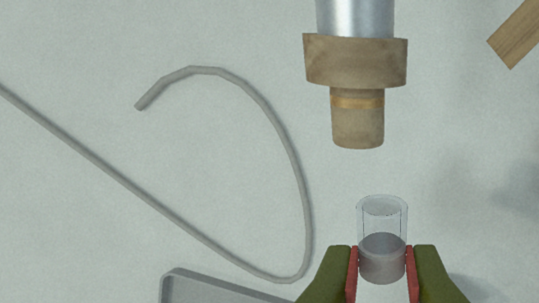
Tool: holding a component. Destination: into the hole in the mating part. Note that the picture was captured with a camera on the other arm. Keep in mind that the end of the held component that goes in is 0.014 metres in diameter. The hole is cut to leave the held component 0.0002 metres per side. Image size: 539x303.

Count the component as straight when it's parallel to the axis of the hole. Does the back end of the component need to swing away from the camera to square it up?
No

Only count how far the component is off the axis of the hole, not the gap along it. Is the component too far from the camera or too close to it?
Too close to the camera, by 19.3 mm.

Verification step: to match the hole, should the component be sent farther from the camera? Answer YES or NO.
YES

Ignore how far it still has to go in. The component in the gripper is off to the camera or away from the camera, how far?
To the camera, 19.3 mm.

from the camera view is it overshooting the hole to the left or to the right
to the left
